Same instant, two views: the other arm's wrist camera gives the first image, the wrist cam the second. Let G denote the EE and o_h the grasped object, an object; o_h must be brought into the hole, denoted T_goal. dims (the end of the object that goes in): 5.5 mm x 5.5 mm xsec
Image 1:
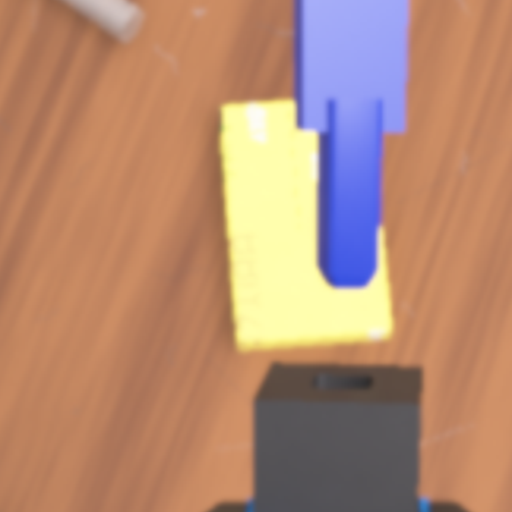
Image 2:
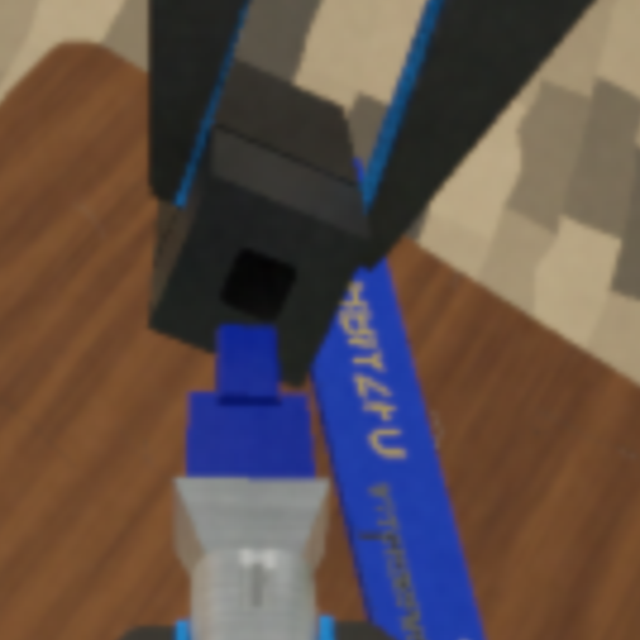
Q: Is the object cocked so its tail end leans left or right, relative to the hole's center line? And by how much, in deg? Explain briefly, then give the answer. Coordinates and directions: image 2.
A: Leading end at (245, 347)
50 mm back along its center line: (252, 599)
If it were straight, that would be at (252, 599)
The difference has a component of 0.0 px left
At about 13.95 px/mm, that's 0.0 / 13.95 = 0.0 mm
Its tail end leans asin(0.0 / 50) = 0° that way
So: 0°
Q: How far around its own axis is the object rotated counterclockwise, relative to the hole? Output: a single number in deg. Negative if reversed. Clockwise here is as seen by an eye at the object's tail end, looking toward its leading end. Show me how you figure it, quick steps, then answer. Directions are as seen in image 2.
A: Across its leading end, its midline runs from (226, 346) to (265, 347)
Matched to the hole, that would run from (227, 339) to (263, 354)
So it's rolled about 21° counterclockwise
So: 21
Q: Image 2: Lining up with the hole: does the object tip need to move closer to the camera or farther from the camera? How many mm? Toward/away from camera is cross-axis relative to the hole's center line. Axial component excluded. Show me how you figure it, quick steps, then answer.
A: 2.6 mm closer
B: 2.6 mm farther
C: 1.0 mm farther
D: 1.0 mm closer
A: Image 2: leading end at (245, 347), hole at (258, 285)
Image 1: leading end at (346, 287), hole at (342, 381)
Let g be the gap along the axis, d the offset away from image 2's camera, and s the offset to the right in image 2
s ≈ -1.4 mm
In image 2 it looks 5.5 mm out along the axis: 0.33 g + 0.94 d + 0.01 s = 5.5
In image 1 it looks 9.6 mm out along the axis: 0.97 g + 0.22 d - 0.09 s = 9.6
Solving: g = 9.2 mm, d = 2.6 mm
So: A
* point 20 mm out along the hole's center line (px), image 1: (345, 180)
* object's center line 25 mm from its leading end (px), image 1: (350, 25)
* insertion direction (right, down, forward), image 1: [-0.01, 0.94, 0.35]
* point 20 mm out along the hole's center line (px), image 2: (261, 362)
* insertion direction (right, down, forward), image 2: [-0.01, -0.52, 0.85]
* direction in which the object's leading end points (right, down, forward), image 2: [-0.01, -0.52, 0.85]
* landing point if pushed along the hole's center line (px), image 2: (244, 312)
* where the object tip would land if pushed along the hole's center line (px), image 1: (345, 375)
